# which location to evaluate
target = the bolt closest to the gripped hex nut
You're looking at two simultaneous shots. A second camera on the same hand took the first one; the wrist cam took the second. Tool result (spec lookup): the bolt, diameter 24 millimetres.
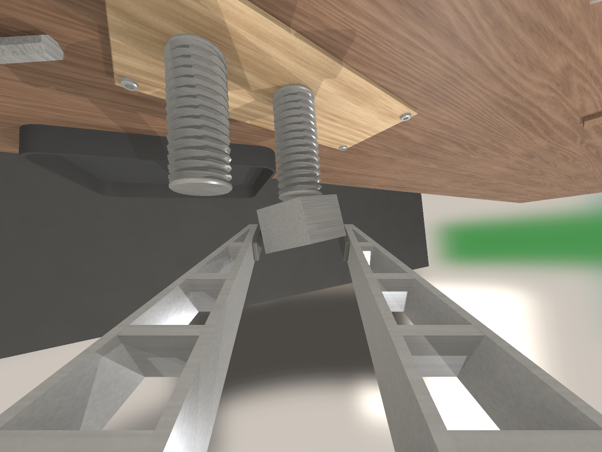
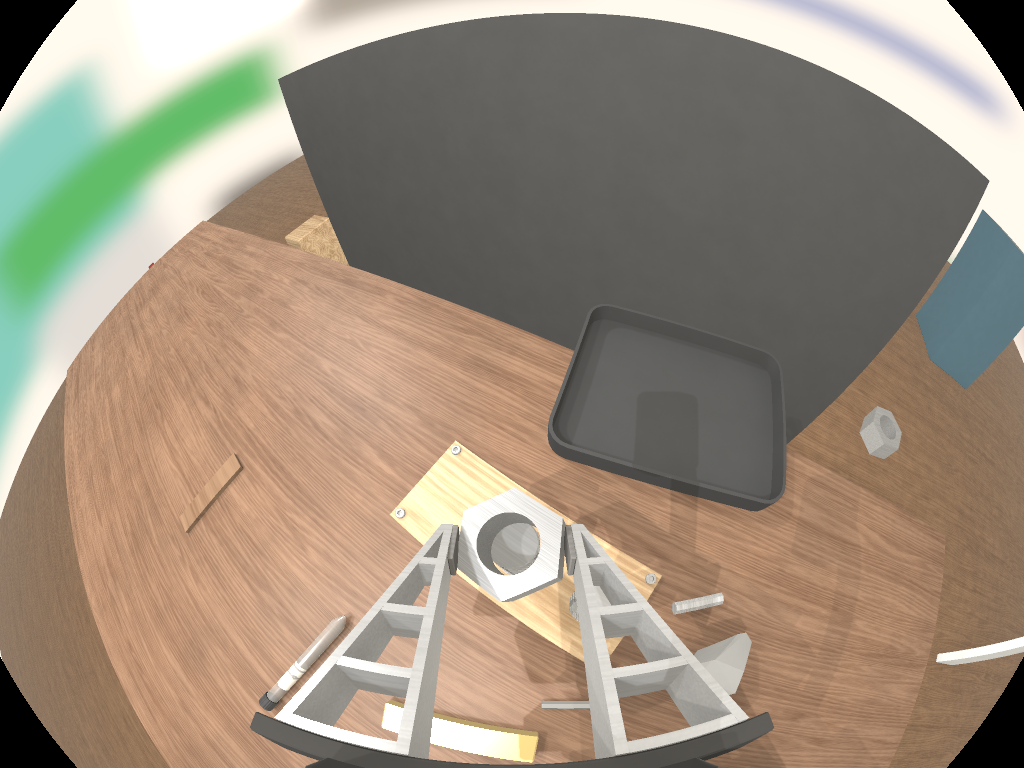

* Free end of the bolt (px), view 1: [300, 198]
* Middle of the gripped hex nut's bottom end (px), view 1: [295, 206]
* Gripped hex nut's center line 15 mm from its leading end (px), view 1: [301, 234]
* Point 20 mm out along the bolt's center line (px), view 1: [302, 235]
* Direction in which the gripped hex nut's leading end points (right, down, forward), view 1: [-0.22, -0.97, 0.07]
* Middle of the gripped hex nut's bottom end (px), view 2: [519, 550]
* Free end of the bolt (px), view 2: [512, 542]
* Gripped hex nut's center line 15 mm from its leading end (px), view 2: [511, 545]
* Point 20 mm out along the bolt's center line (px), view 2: [509, 534]
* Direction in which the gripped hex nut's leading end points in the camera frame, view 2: [0.22, 0.55, 0.81]
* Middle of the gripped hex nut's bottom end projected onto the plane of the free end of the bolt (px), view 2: [519, 551]
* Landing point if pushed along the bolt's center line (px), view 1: [294, 196]
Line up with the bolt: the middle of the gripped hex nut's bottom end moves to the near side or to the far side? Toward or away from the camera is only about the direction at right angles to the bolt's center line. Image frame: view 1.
Far side
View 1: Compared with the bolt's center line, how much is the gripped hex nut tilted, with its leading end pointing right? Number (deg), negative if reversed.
-8.7
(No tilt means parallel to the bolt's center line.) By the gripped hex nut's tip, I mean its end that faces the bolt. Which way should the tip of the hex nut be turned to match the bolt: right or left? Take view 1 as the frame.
Right
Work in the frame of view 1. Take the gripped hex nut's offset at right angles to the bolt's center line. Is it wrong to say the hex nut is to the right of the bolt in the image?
Yes
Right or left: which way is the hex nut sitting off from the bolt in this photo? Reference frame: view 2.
right
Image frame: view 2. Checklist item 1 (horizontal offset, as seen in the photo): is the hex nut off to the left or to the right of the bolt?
Right
